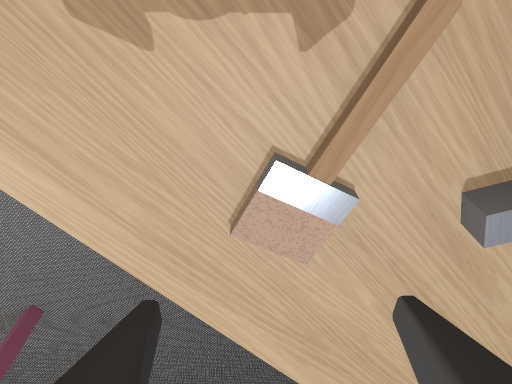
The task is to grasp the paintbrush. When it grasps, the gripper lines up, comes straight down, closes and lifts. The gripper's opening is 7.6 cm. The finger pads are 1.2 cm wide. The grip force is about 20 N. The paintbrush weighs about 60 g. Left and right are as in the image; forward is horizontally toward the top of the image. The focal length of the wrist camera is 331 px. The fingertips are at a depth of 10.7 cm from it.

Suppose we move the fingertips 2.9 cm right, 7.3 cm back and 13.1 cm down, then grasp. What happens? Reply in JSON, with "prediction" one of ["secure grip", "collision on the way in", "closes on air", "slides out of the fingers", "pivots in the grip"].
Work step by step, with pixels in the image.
Open fingertips: [249, 232] and [346, 231]
Their height above the table: 0.6 cm
Way in: a finger hits the paintbrush at [248, 232].
Answer: {"prediction": "collision on the way in"}
